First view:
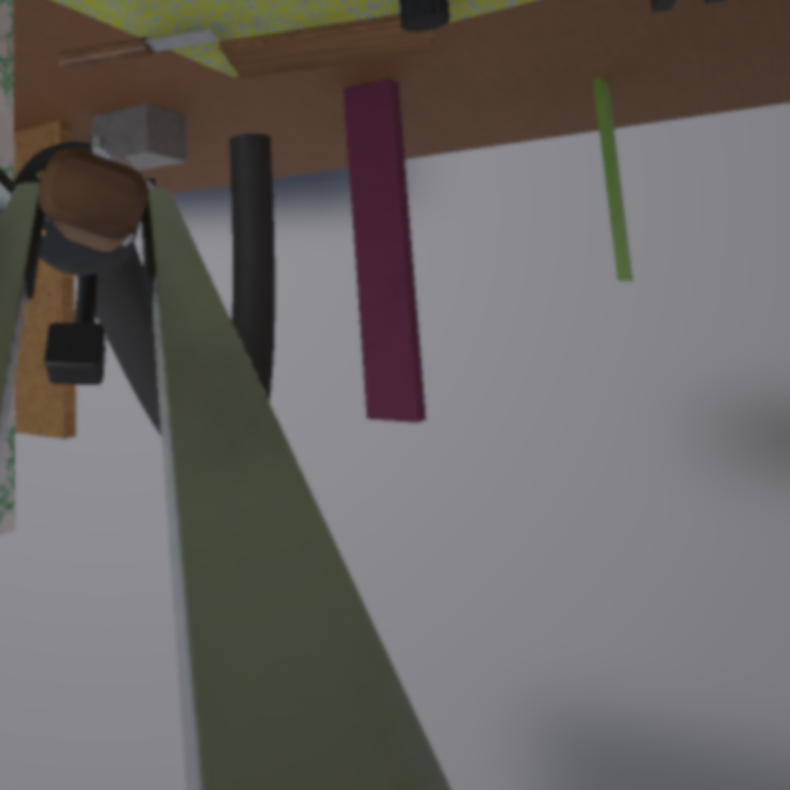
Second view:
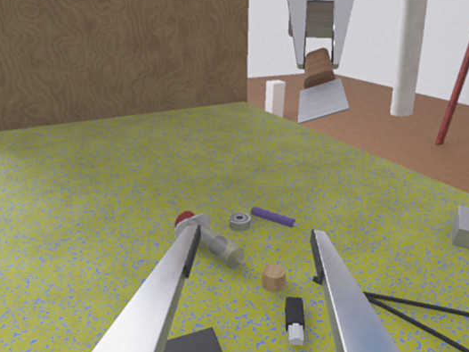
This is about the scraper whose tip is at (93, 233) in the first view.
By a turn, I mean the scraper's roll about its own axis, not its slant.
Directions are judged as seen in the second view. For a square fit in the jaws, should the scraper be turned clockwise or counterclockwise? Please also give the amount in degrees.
clockwise, 18 degrees
